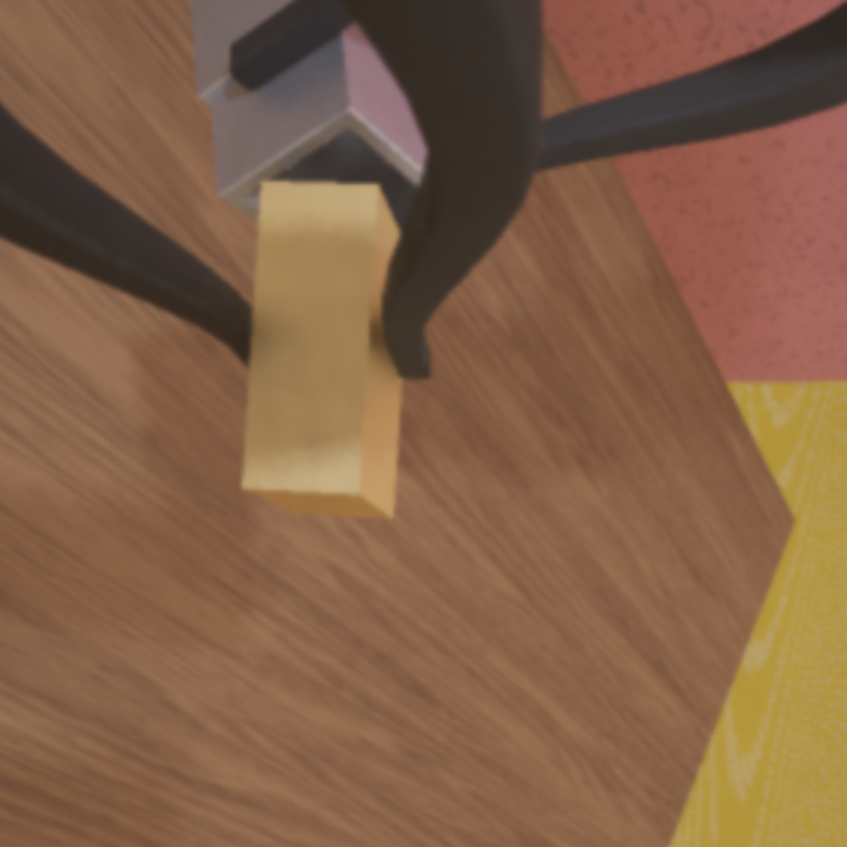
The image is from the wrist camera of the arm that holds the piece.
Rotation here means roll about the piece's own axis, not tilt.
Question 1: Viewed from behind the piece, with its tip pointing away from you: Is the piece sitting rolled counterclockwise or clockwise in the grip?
counterclockwise
